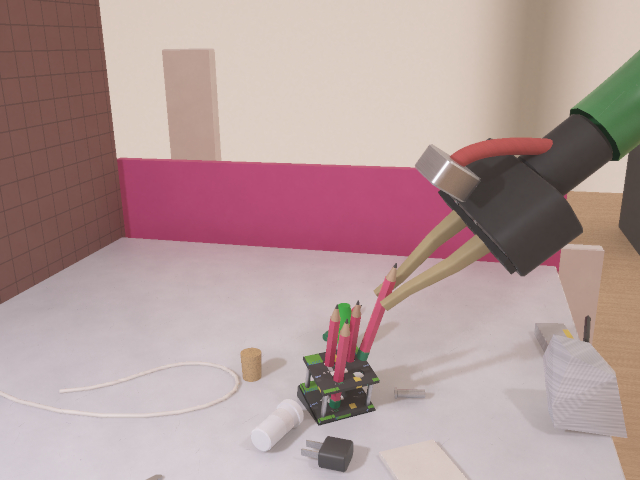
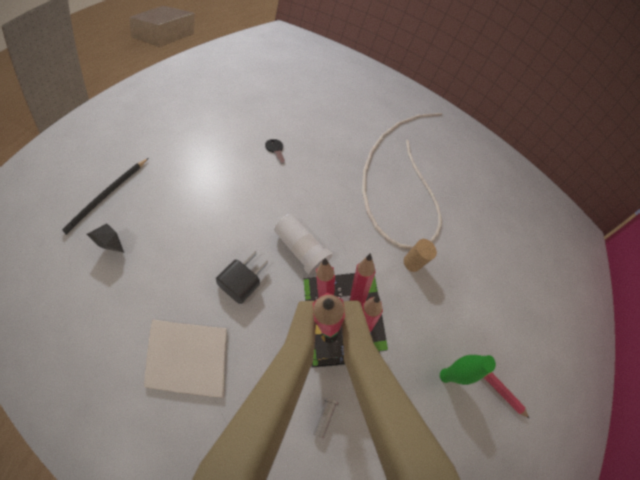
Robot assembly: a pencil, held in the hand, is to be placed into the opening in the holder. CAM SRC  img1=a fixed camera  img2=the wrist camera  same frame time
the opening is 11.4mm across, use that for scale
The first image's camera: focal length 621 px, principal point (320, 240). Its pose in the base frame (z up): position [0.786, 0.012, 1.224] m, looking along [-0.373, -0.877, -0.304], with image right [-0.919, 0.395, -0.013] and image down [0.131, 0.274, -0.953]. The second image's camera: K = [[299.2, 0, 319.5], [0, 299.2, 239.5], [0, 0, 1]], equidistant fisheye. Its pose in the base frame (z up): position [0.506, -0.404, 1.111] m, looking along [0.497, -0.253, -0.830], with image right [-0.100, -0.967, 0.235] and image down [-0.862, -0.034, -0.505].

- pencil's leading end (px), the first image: (361, 357)
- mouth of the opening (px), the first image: (358, 373)
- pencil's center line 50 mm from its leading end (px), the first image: (376, 316)
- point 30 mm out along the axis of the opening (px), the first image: (362, 349)
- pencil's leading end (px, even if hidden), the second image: (329, 328)
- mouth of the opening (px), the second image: (329, 335)
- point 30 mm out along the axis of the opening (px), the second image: (329, 324)
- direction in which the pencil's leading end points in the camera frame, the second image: [0.03, 0.35, 0.94]
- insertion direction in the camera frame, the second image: [0.03, 0.50, 0.87]
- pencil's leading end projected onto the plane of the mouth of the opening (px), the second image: (329, 335)
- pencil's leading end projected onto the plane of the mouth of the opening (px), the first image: (358, 373)
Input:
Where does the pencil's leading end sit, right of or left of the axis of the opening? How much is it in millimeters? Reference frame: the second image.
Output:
left, 0.1 mm
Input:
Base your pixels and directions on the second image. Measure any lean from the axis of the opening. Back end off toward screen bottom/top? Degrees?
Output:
Toward screen bottom, 9°
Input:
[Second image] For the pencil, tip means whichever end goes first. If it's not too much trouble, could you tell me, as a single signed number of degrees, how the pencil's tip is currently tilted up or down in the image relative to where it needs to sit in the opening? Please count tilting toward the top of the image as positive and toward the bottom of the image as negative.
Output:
+9°
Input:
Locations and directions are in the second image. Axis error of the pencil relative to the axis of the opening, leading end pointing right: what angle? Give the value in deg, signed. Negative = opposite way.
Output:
0
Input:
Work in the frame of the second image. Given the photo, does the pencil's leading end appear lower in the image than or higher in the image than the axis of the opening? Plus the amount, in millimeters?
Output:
0.0 mm
